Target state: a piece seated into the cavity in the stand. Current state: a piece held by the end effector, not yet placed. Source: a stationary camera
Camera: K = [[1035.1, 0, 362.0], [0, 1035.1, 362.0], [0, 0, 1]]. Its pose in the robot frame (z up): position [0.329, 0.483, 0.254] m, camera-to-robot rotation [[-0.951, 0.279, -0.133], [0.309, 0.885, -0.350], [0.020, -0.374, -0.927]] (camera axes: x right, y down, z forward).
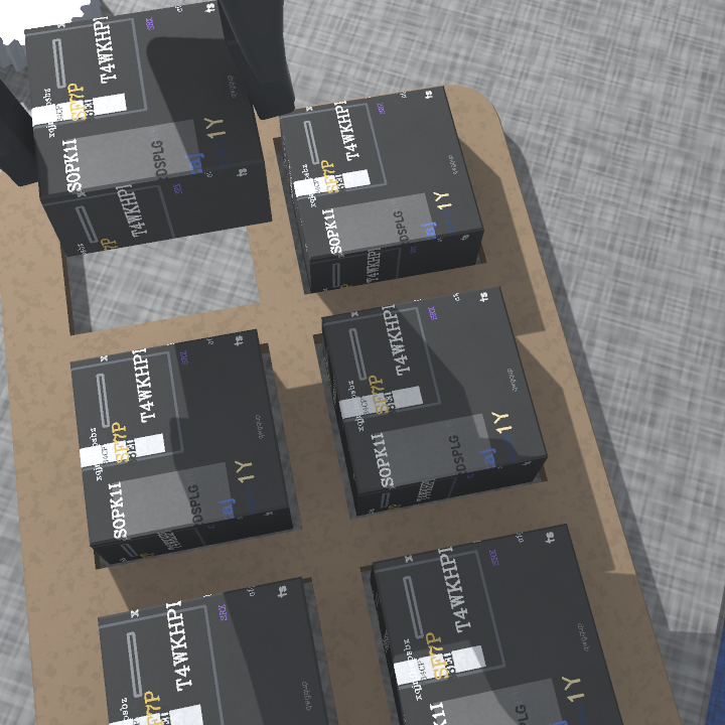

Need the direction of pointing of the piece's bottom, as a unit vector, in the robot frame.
[0.01, 0.06, -1.00]
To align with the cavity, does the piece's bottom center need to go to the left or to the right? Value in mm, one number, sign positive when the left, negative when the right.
6.4
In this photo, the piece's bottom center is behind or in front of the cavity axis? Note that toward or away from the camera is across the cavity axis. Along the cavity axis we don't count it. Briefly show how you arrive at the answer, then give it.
Bottom at (158, 158), cavity at (153, 236)
Gap along the axis ≈ 39.6 mm
Pushed straight in, it lands at (184, 246)
Its miss has a component of 18.5 px toward the viewer
Scale that way ≈ 3.52 px/mm
Offset = 18.5 / 3.52 = 5.3 mm
Final answer: in front
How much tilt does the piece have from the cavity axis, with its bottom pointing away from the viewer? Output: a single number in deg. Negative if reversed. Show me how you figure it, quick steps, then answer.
If it were straight, the piece would be seen about 34° from end-on
It's seen about 38° from end-on
Its upper end leans 38 - 34 = 4° away from the viewer, so its bottom points toward the viewer
Final answer: -4
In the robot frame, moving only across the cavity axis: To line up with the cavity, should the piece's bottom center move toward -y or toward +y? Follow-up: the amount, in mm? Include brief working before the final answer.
Move to the right ≈ -6.4 mm, along [-1.00, -0.02, 0.00]
Move away from the viewer ≈ 5.2 mm, along [0.02, -1.00, 0.00]
y: -6.4 × -0.02 + 5.2 × -1.0 = -5.1 mm
Final answer: -y, 5.1 mm
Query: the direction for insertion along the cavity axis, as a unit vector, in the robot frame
[0.00, 0.00, -1.00]
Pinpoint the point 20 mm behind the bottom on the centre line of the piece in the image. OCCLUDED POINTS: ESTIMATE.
(140, 96)
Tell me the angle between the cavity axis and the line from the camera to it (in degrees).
30 degrees
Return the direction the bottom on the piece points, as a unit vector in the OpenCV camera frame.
[-0.01, 0.43, 0.90]
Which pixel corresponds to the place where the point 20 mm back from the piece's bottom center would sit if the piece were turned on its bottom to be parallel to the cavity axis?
(141, 101)
